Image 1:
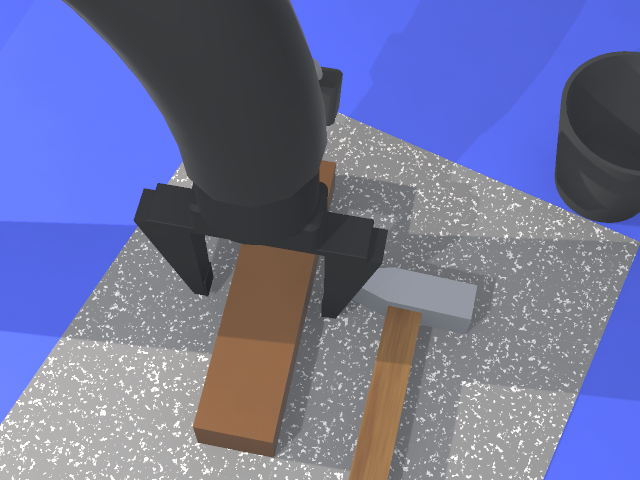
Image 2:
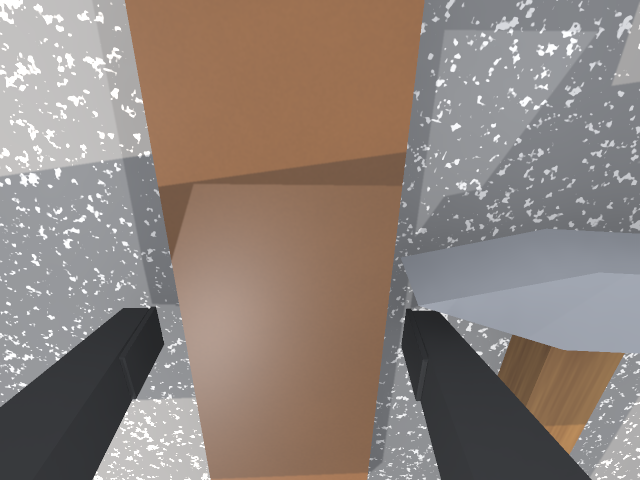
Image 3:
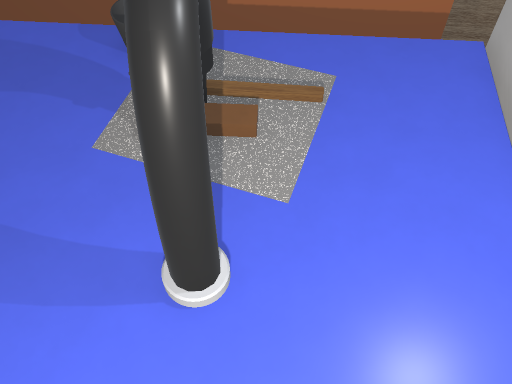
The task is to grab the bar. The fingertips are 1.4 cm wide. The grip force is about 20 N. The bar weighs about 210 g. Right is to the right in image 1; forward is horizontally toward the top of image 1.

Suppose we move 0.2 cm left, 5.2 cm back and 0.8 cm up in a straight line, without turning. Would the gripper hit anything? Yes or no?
No
